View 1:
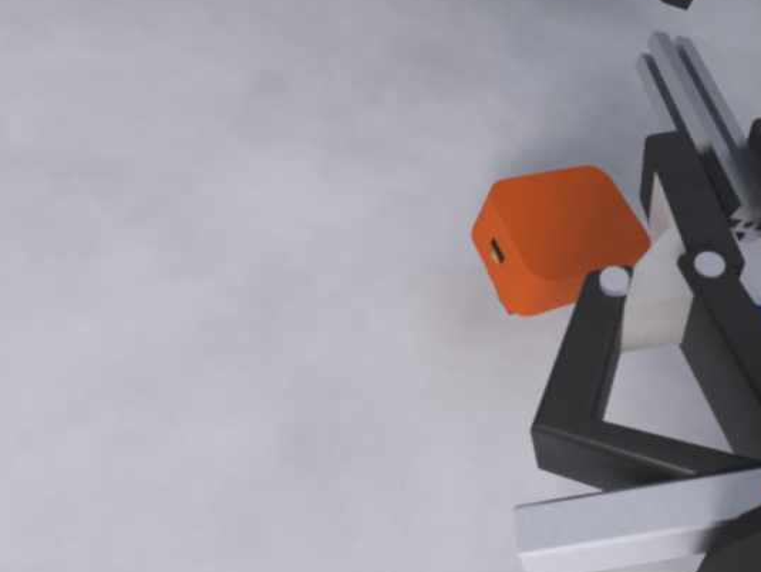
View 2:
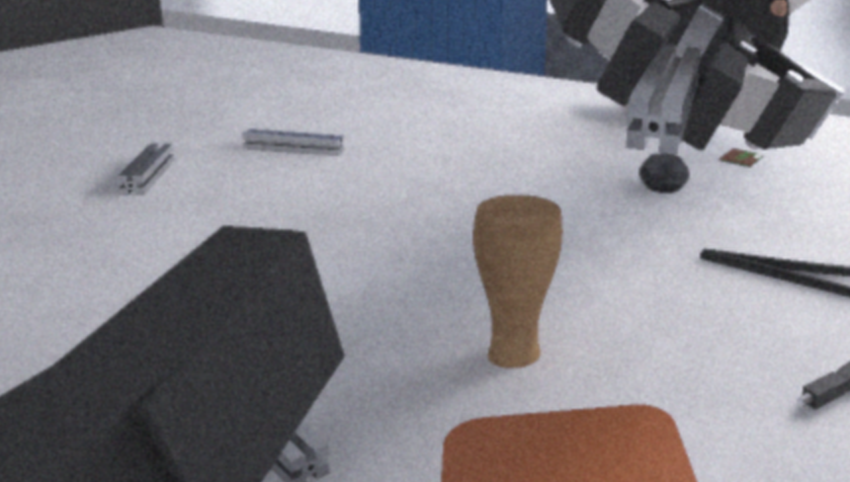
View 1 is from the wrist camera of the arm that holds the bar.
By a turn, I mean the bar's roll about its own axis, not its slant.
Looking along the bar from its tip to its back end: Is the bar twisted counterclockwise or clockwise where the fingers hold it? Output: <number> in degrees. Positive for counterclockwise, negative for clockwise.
24
